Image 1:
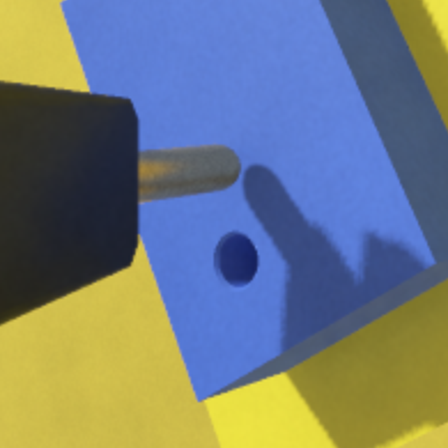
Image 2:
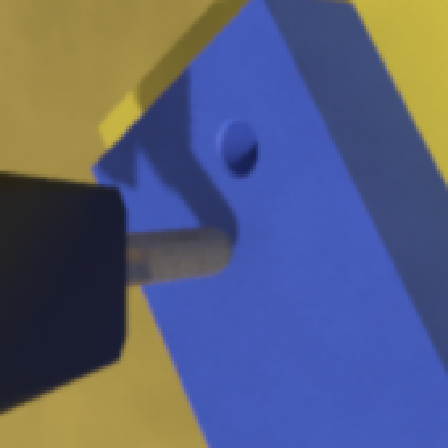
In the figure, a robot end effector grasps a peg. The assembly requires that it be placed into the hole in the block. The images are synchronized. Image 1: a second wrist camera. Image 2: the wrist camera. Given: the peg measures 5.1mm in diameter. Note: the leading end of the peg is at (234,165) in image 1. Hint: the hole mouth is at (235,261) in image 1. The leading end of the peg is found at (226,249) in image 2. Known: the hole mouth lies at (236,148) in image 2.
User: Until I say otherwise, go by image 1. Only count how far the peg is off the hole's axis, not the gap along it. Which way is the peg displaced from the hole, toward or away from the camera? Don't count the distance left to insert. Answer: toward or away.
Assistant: toward
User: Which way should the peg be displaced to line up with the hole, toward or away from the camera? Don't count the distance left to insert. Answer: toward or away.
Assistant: away
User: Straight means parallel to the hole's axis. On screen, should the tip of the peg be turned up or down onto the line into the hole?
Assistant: down
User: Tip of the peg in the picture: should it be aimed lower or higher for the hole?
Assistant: lower
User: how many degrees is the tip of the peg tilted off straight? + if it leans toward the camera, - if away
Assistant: +3°
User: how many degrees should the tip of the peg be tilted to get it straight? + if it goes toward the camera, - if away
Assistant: -3°
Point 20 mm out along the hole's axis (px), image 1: (69,289)
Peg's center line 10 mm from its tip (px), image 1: (155,174)
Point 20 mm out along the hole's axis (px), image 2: (51,159)
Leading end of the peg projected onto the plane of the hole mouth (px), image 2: (238,247)
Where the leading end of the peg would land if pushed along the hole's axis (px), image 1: (244,165)
